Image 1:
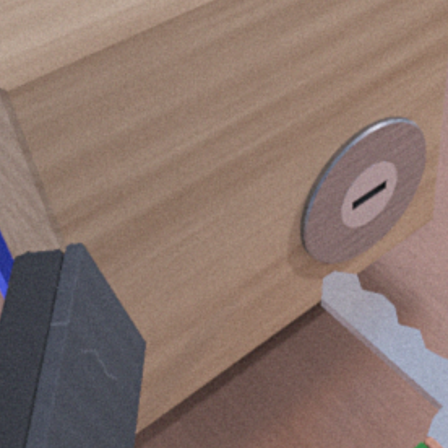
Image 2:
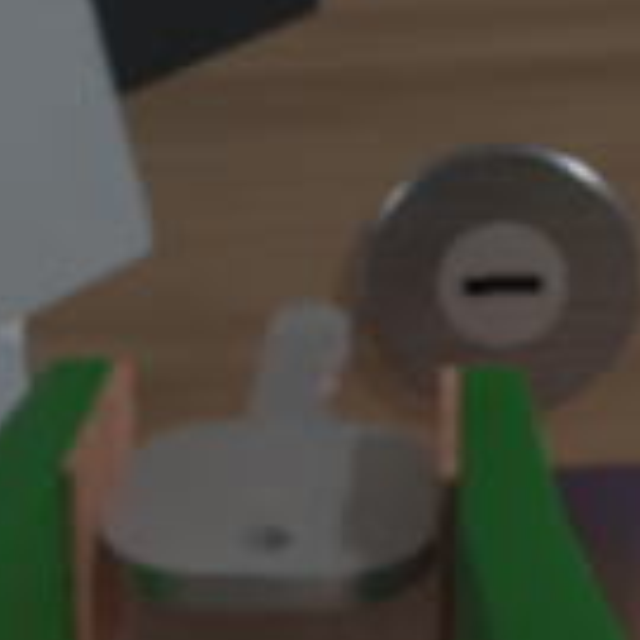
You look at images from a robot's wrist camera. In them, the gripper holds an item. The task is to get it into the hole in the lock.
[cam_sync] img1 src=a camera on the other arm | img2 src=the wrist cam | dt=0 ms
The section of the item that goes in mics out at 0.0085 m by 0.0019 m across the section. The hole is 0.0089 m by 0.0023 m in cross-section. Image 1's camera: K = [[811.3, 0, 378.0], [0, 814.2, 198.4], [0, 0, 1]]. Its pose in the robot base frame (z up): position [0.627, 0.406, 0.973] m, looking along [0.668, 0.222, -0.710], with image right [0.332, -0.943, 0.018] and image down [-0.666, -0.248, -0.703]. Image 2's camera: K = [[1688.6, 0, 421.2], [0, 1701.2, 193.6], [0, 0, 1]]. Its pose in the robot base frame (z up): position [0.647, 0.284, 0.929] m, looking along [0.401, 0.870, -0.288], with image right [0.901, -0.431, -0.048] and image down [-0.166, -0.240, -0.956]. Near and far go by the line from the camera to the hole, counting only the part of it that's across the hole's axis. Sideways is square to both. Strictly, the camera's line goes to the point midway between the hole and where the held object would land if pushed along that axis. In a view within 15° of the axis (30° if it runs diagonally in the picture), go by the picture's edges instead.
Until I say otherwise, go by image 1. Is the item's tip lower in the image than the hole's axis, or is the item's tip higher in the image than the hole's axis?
lower
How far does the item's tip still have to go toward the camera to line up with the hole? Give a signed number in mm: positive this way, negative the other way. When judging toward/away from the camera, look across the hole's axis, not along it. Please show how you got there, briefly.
Image 1: tip at [328, 278], hole at [369, 194]
Image 2: tip at [316, 311], hole at [502, 284]
Let g be the gap along the axis, d the offset away from image 1's camera, and s the offset downward in image 1
s ≈ 16.1 mm
In image 1 it looks 2.9 mm out along the axis: 0.86 g + 0.51 d - 0.03 s = 2.9
In image 2 it looks 1.4 mm out along the axis: 0.34 g + 0.82 d + 0.46 s = 1.4
Solving: g = 11.0 mm, d = -11.9 mm
So: -11.9
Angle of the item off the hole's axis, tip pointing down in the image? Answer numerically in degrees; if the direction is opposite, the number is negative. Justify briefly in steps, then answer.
Tip at [328, 278]
20 mm back along its center line: [413, 352]
If it were straight, that would be at [413, 351]
The difference has a component of 0.2 px down in the image
At about 6.45 px/mm, that's 0.2 / 6.45 = 0.0 mm
Its tail end leans asin(0.0 / 20) = 0° that way
So: 0
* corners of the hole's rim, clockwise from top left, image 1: [352, 202], [386, 179], [386, 187], [352, 210]
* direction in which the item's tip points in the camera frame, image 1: [-0.70, -0.53, 0.49]
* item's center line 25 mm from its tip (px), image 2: [295, 411]
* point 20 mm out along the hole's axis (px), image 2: [507, 352]
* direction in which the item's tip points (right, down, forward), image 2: [0.02, -0.30, 0.95]
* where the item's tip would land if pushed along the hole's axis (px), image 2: [324, 276]
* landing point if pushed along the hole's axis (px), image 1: [287, 242]
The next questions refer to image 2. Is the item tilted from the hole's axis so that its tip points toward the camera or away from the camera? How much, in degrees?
toward, 1°
